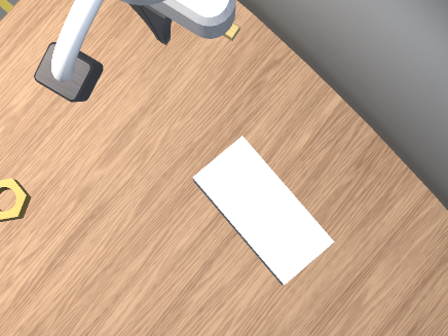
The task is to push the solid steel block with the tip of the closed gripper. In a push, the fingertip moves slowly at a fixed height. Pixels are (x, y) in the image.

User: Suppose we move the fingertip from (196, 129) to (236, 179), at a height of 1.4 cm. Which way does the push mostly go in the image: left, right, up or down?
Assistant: down

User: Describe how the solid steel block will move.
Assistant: It slides along with almost no turn.
